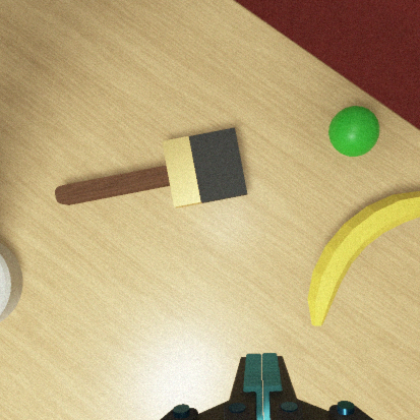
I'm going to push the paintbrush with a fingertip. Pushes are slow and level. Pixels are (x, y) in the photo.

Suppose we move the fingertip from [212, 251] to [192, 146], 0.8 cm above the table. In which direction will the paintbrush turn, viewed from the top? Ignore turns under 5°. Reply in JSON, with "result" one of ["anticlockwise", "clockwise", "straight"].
{"result": "anticlockwise"}
